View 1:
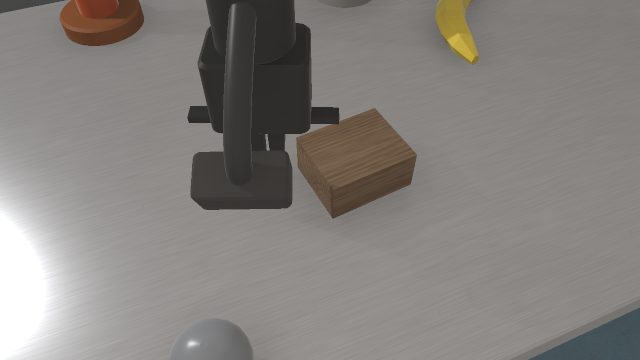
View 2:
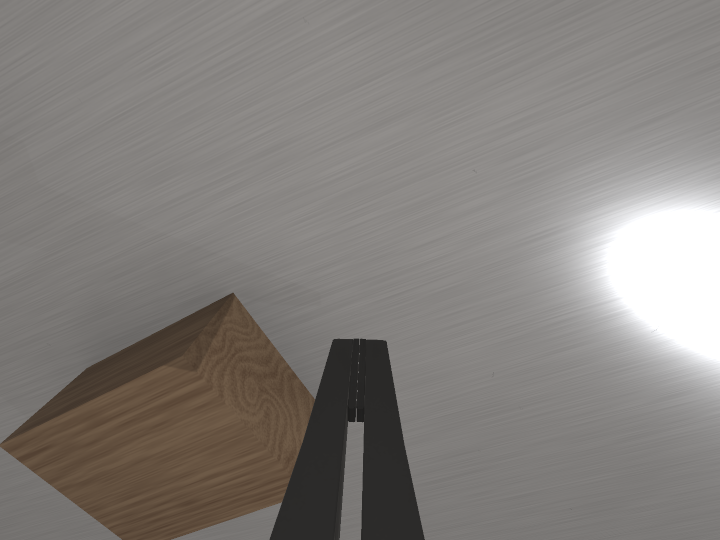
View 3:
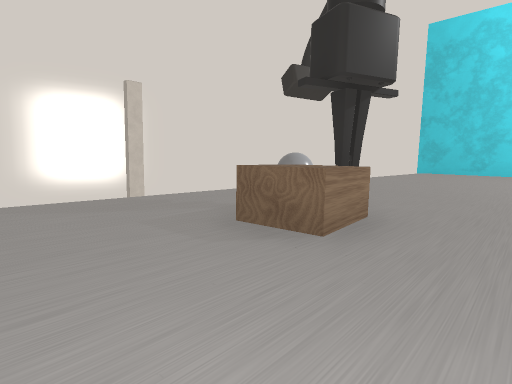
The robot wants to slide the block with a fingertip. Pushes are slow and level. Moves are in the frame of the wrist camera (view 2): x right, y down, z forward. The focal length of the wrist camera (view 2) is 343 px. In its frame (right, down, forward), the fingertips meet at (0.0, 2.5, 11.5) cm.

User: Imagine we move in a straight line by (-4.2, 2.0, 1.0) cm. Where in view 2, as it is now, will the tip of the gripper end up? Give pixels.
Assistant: (245, 393)

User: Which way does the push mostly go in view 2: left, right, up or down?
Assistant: left

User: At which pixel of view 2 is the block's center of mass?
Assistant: (184, 423)

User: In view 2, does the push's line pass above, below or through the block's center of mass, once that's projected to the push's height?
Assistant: Through it

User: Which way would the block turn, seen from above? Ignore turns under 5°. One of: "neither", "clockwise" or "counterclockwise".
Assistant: neither
